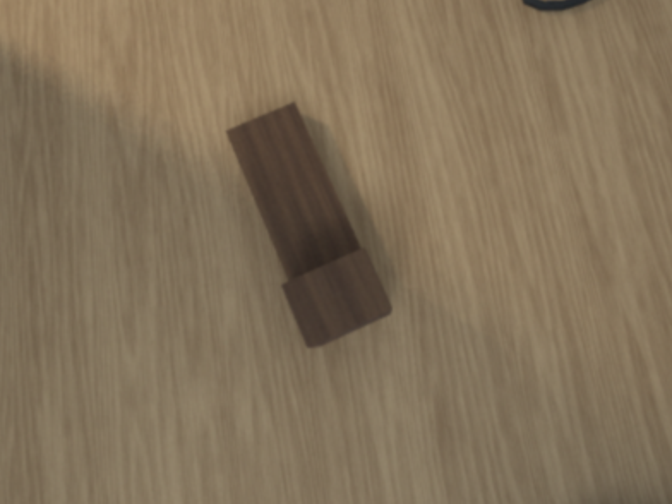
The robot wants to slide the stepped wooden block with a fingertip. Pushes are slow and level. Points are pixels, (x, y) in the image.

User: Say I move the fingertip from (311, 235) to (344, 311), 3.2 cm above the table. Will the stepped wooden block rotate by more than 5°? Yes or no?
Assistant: No
